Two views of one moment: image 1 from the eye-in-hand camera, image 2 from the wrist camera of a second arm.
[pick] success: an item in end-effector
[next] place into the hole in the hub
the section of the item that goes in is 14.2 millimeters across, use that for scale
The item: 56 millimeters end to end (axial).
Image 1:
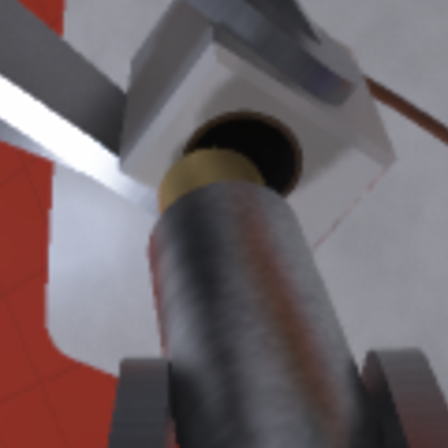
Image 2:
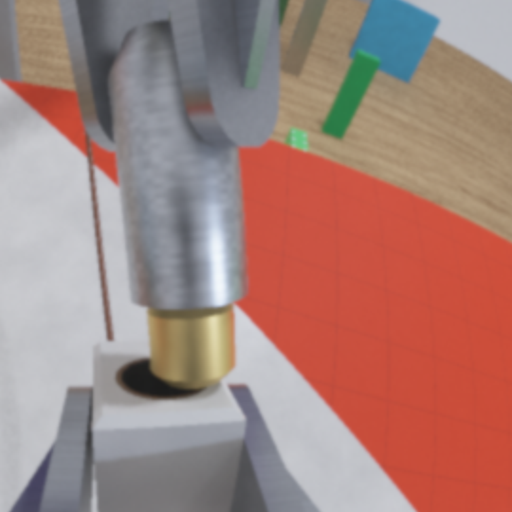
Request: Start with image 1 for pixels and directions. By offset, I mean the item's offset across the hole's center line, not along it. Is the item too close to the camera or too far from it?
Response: Too far

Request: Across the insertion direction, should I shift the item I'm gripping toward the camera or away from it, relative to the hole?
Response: I should shift it toward the camera.

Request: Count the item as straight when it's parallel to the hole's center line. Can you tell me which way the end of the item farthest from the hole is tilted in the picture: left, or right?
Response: Right

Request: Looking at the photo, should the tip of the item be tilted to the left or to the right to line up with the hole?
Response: To the right.

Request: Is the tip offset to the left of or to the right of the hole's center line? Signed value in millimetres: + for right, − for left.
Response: -4.7

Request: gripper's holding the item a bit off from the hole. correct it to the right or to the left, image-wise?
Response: to the right
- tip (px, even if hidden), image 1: x=208, y=186
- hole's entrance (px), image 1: x=242, y=165
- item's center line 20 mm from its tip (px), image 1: x=233, y=277
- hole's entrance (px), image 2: x=163, y=376
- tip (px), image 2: x=194, y=376
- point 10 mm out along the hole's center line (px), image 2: x=164, y=321
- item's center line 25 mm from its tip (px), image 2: x=184, y=225
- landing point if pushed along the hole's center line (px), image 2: x=193, y=380
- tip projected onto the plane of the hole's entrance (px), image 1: x=208, y=183

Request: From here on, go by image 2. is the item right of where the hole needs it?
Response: yes

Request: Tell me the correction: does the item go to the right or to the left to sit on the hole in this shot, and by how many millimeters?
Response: To the left, 5.2 millimeters
